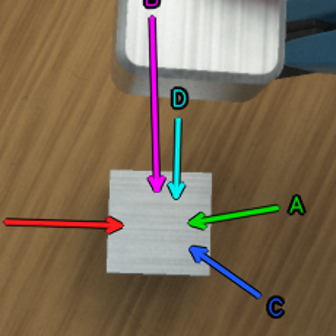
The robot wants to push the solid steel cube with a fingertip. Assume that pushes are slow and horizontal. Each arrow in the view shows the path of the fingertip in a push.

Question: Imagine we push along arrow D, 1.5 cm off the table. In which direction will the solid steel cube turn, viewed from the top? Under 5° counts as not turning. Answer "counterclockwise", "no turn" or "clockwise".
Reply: clockwise
